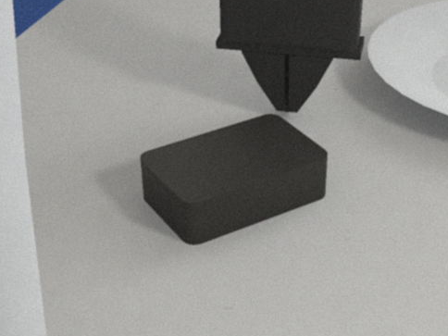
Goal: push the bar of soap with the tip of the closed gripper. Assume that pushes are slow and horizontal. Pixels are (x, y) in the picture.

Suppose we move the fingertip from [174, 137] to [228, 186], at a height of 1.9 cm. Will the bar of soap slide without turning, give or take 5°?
No.
